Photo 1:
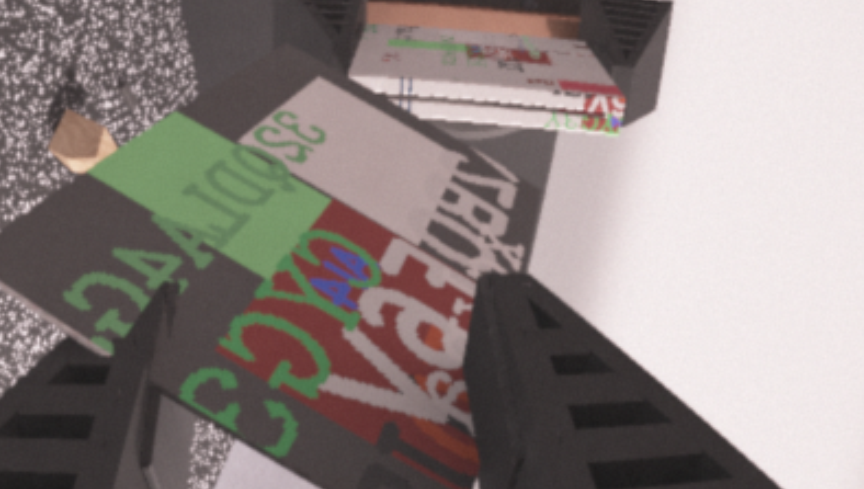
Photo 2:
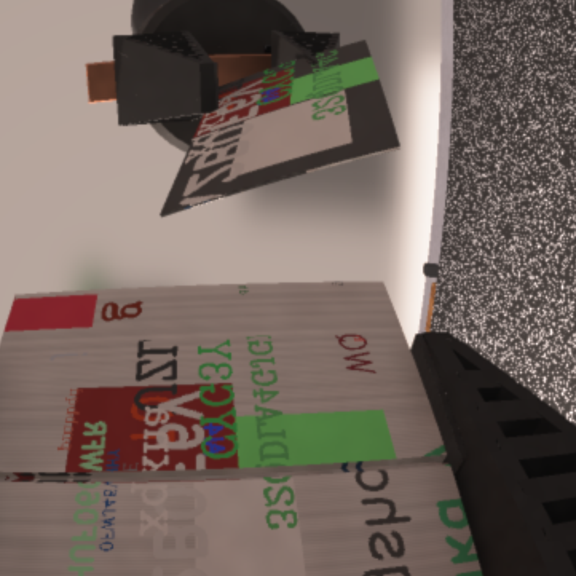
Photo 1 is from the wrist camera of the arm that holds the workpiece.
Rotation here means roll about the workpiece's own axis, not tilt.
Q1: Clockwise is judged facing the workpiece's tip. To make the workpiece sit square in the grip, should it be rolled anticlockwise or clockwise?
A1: Clockwise
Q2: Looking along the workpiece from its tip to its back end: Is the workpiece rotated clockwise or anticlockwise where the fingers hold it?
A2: Anticlockwise
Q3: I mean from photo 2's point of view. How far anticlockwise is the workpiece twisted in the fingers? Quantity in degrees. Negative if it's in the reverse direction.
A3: 26
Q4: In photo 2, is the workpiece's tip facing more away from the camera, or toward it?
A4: Toward
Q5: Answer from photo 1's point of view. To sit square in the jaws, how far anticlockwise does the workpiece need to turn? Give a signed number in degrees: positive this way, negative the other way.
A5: 26
